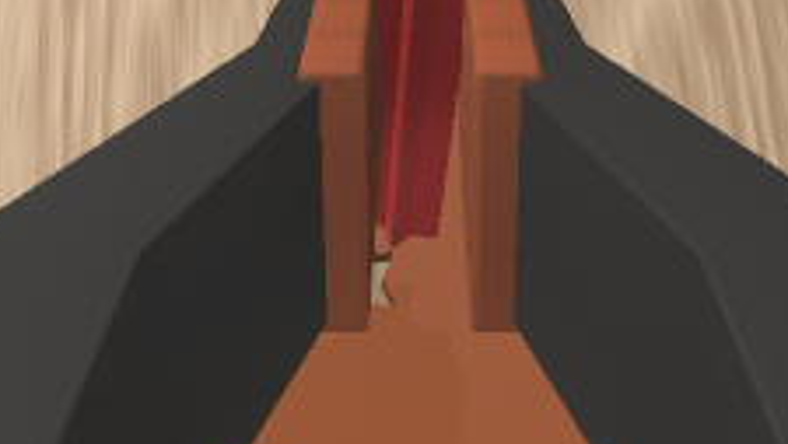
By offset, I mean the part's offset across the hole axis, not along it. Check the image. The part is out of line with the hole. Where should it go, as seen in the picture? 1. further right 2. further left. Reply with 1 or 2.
2
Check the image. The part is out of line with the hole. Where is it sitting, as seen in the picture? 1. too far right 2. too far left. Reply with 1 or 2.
1
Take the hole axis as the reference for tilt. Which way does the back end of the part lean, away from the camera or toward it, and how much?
Away from the camera, 13 degrees.
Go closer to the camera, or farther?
Closer.
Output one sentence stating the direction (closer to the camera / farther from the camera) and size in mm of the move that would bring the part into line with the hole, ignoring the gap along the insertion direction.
Move it 4.5 mm closer to the camera.
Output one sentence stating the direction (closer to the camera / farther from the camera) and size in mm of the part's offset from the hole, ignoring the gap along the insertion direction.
The part is 4.5 mm farther from the camera.
